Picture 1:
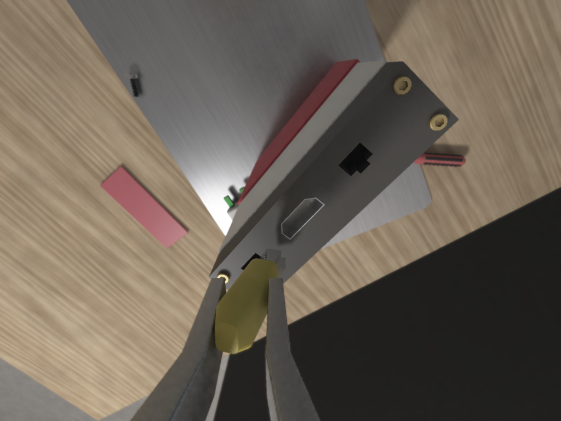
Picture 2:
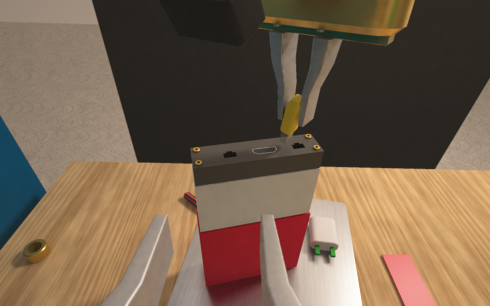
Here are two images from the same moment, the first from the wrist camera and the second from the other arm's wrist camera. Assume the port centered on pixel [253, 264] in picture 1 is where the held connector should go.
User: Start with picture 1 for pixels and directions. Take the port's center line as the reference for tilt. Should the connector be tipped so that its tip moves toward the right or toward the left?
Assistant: Its tip should move toward the left.
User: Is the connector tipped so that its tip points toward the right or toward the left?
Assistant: Its tip points toward the right.
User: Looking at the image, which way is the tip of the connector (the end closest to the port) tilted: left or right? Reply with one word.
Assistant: right
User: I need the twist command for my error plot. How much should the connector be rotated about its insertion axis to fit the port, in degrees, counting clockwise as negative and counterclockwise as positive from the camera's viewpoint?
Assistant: -39°
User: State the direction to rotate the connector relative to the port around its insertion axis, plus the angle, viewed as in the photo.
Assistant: clockwise, 39°
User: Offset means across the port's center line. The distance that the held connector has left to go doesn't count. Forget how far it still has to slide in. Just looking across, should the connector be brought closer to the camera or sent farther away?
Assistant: farther away
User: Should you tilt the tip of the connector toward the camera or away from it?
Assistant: toward
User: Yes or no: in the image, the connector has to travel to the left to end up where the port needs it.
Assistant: Yes
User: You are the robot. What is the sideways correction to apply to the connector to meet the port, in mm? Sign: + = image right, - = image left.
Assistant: -8.9 mm
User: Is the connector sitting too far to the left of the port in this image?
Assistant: No
